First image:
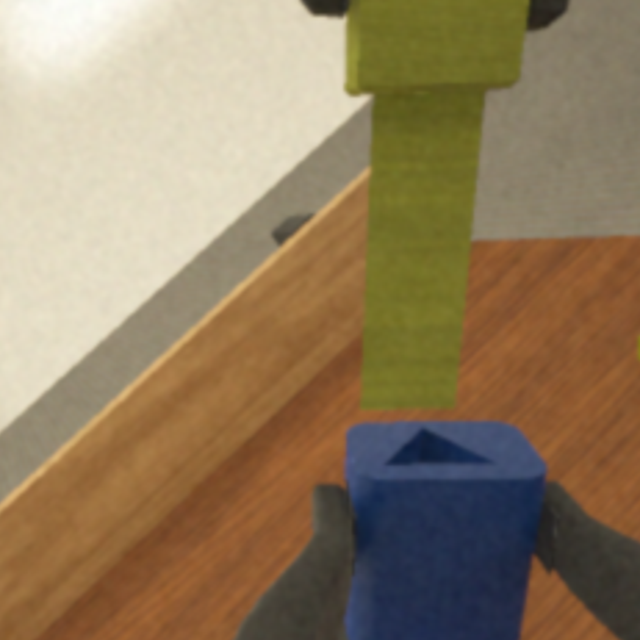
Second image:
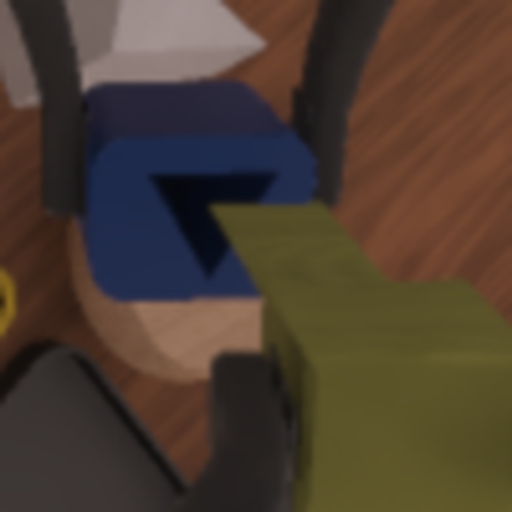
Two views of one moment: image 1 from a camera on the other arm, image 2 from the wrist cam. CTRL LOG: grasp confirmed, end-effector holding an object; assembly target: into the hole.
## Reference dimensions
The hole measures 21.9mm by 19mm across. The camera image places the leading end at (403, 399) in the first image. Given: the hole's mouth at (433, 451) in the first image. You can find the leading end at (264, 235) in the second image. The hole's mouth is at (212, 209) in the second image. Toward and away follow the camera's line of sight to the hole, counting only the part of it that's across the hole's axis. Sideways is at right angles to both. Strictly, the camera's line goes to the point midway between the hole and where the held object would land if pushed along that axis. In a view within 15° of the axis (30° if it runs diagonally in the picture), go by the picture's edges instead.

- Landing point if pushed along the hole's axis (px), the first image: (400, 449)
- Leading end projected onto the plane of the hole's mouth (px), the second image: (251, 214)
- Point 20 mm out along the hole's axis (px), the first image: (442, 354)
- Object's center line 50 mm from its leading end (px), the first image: (421, 116)
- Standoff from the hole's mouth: 10.7 mm
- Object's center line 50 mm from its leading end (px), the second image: (346, 359)
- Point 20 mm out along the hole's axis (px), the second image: (234, 249)
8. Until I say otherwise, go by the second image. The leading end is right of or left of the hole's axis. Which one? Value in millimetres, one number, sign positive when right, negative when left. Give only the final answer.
5.1
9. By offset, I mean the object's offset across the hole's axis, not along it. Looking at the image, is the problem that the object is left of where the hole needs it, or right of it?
It's right of it.
